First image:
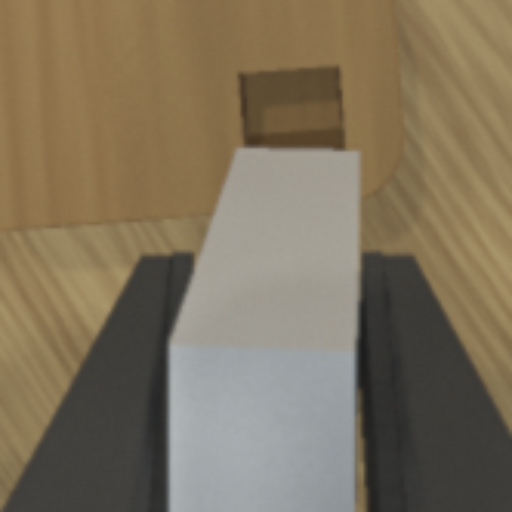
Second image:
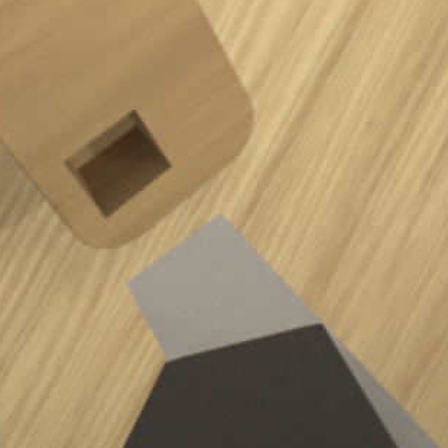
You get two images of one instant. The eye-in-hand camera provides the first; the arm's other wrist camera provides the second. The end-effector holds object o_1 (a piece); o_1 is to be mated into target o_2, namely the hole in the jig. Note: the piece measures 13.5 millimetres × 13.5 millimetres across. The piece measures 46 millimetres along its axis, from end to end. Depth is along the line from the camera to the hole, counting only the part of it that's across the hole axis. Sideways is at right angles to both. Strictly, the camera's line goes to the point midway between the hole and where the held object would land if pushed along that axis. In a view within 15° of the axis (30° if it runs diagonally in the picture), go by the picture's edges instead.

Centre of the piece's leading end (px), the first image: [298, 210]
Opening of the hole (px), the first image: [292, 119]
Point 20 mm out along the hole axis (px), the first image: [294, 168]
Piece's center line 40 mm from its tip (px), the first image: [268, 400]
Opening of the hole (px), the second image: [120, 164]
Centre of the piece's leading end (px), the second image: [197, 286]
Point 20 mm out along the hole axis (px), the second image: [168, 231]
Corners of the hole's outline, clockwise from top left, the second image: [62, 162], [134, 108], [172, 166], [105, 219]
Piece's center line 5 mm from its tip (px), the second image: [214, 311]
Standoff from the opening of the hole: 31 mm
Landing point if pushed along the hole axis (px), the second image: [115, 169]
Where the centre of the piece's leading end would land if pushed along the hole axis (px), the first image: [294, 127]
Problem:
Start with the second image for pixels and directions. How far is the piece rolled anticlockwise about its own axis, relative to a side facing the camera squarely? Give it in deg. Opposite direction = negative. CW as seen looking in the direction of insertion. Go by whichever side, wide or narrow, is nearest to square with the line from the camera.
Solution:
-4
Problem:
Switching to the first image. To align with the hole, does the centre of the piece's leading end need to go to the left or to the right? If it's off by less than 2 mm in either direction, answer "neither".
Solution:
neither
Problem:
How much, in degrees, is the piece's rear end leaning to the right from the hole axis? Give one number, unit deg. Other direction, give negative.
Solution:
-4
